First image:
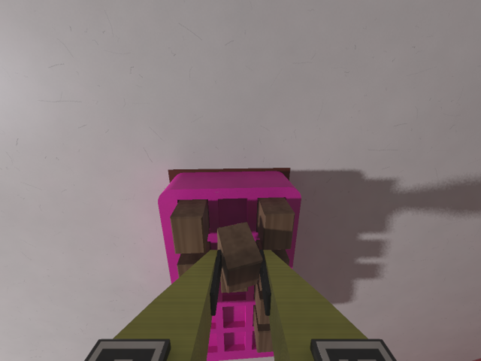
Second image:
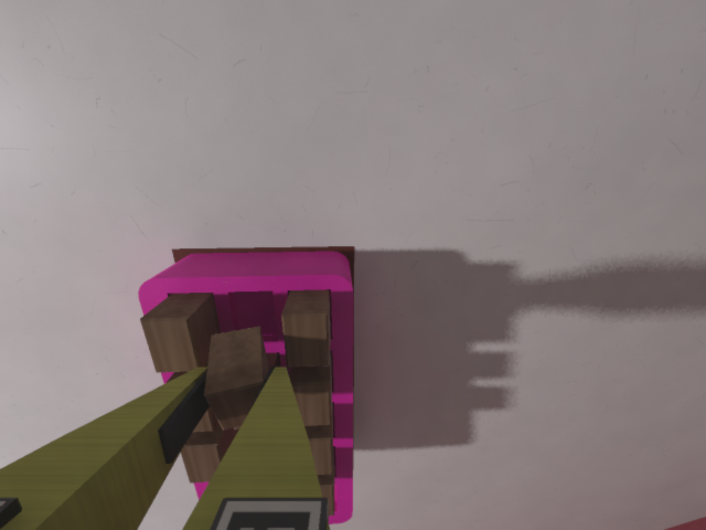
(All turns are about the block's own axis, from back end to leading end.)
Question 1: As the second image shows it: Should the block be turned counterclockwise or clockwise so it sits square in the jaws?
counterclockwise
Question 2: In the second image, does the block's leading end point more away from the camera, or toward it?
away
